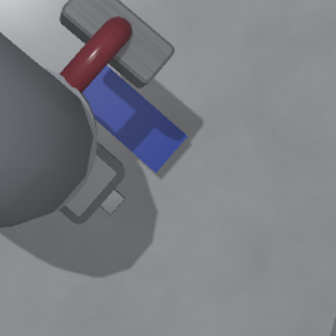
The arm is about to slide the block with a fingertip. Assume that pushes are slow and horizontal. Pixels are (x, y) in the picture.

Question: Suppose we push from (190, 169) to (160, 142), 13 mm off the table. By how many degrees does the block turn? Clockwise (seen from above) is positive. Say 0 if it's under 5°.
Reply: 0
